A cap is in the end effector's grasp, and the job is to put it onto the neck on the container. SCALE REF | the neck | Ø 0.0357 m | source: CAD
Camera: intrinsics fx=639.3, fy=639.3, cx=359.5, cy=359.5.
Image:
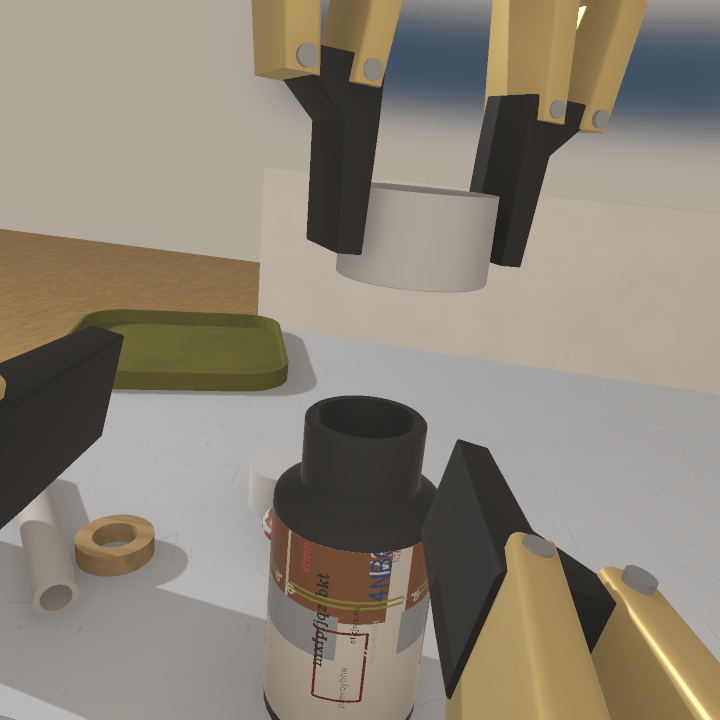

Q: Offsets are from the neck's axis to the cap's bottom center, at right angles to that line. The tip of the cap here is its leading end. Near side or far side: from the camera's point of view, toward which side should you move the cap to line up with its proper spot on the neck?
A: Near side

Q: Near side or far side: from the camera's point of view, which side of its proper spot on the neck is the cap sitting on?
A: Far side

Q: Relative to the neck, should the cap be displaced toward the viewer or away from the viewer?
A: Toward the viewer

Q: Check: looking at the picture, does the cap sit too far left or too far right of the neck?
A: Too far right
